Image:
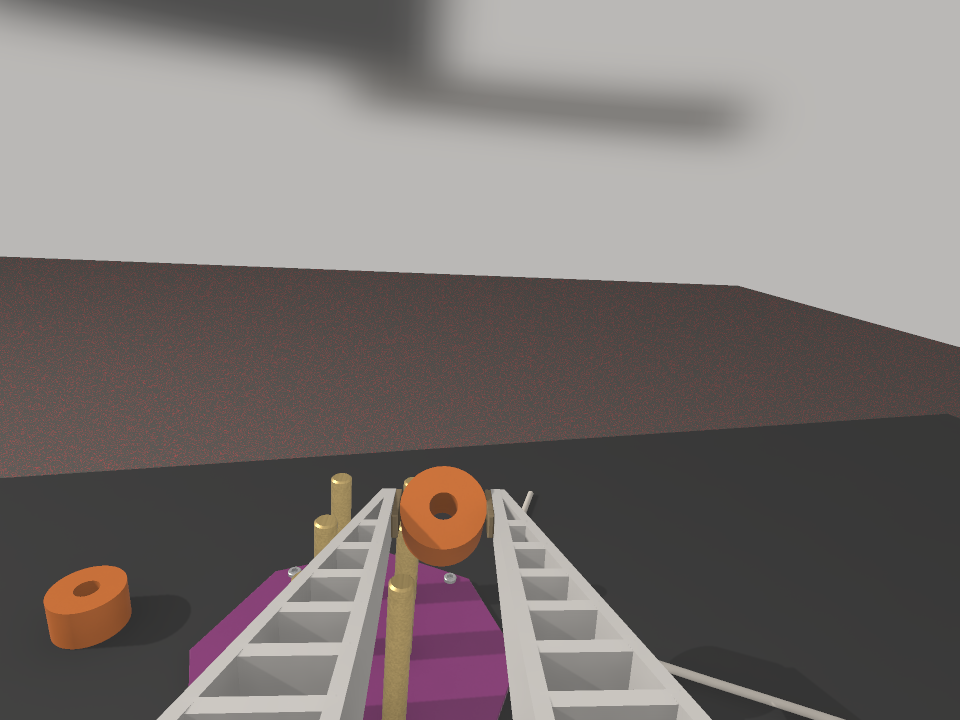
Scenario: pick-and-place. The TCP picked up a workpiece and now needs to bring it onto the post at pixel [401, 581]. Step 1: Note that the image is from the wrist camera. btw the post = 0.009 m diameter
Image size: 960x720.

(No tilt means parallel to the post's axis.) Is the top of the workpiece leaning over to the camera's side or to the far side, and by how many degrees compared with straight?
To the camera's side, 34 degrees.
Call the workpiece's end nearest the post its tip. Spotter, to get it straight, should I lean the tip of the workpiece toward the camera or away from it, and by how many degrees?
Toward the camera, 34°
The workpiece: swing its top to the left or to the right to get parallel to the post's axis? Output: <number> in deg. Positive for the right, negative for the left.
1
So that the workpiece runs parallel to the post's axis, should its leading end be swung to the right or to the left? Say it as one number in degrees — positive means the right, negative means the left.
-1
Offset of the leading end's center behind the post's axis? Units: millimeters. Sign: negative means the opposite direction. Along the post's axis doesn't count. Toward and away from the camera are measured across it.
16.1
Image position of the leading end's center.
[442, 525]
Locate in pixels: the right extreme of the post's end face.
[412, 581]
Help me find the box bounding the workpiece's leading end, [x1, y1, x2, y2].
[401, 488, 481, 566]
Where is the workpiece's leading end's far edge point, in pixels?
[443, 487]
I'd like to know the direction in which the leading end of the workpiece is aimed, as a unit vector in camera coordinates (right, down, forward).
[-0.09, 0.60, 0.79]
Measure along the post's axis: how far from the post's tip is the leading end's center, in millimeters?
11.5 mm
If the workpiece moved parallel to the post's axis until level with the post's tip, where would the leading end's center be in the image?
[439, 551]
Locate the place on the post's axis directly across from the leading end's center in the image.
[403, 552]
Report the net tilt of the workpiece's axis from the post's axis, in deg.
34
